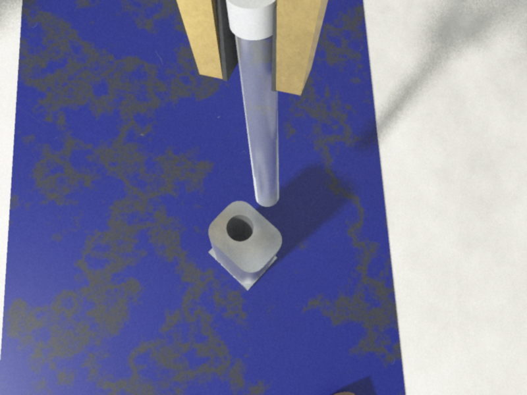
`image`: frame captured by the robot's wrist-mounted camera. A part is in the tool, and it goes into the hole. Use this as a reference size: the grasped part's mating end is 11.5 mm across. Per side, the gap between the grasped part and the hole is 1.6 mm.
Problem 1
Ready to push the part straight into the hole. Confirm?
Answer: No. Swing the part's back end 6 degrees right and 10 degrees down in the image, pivoting on its tip. Move the part 12.9 mm left and 10.5 mm down in the image. Then push it straight in.
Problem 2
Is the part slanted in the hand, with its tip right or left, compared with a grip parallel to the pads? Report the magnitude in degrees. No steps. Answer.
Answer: Right, 1 degree
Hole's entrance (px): (240, 228)
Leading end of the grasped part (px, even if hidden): (267, 197)
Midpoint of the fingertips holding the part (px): (255, 73)
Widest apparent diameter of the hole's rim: 27 px
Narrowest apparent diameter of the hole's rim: 26 px
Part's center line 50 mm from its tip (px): (262, 134)
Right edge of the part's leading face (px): (277, 196)
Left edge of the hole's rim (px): (226, 227)
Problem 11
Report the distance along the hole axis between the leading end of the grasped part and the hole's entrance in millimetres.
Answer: Can't tell exactly when looking along the axis: about 5 to 27 mm. A look from the side would settle it.
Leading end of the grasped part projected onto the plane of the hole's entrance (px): (264, 209)
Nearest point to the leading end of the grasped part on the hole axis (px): (240, 217)
